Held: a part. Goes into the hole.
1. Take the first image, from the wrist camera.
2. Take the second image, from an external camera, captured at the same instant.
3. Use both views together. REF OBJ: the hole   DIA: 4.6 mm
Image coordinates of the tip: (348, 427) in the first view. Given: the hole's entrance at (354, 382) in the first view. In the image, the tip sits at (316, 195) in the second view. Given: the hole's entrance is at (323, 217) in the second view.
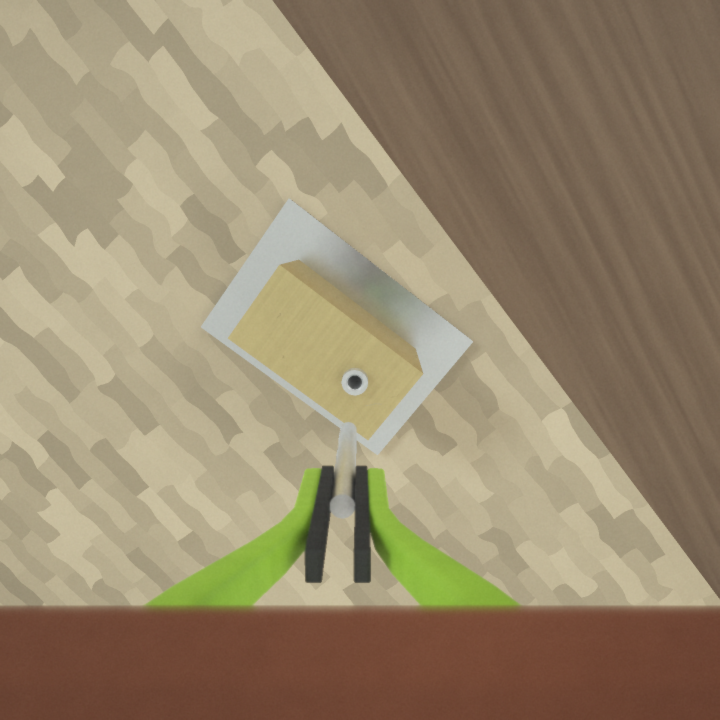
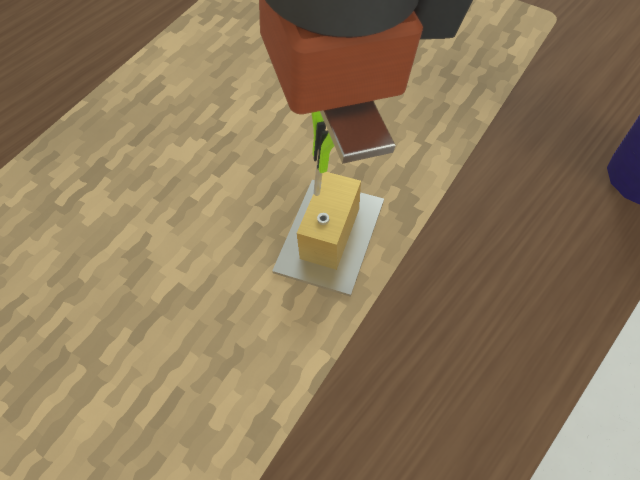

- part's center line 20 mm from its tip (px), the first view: (346, 453)
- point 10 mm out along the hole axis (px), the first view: (352, 392)
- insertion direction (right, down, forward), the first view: [0.04, -0.24, 0.97]
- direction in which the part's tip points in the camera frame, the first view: [0.00, -0.15, 0.99]
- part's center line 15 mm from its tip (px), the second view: (318, 181)
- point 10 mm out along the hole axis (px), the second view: (322, 209)
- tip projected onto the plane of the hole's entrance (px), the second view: (317, 219)
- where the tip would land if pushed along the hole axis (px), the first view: (354, 394)
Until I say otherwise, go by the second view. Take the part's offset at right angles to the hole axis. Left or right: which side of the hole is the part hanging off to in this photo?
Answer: left
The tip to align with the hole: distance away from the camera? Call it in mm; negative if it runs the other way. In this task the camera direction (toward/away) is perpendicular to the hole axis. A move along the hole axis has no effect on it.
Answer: 0.9
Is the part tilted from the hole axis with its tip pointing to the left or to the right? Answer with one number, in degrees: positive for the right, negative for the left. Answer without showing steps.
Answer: -5.4
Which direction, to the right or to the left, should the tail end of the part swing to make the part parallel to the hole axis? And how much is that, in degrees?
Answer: left, 5.4°
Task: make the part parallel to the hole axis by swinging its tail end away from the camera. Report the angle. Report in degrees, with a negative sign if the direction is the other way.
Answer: 1.0
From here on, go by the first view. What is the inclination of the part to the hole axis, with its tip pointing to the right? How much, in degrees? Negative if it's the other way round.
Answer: -1.5
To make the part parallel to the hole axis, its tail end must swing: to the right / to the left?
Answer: left
